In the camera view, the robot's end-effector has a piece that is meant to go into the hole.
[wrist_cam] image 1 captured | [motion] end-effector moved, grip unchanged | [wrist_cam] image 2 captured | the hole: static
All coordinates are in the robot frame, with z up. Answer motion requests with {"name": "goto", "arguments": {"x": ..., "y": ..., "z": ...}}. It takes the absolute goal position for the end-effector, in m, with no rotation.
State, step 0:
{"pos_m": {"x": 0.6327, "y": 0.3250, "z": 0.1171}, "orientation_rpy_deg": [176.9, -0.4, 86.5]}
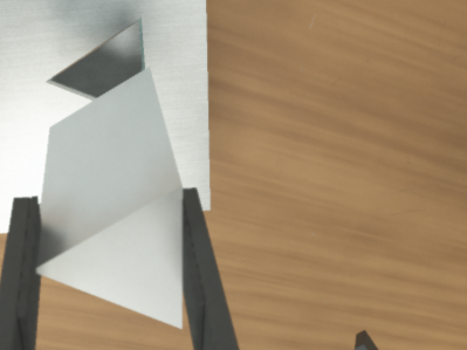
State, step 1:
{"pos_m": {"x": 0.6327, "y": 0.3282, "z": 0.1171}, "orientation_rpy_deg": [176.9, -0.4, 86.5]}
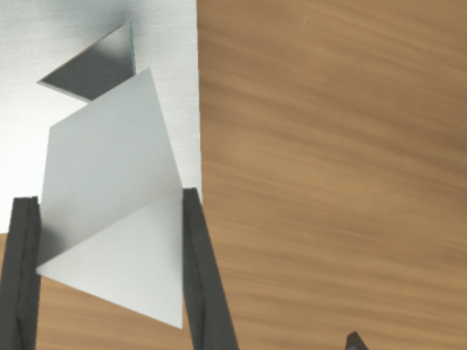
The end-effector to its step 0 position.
{"name": "goto", "arguments": {"x": 0.6327, "y": 0.3250, "z": 0.1171}}
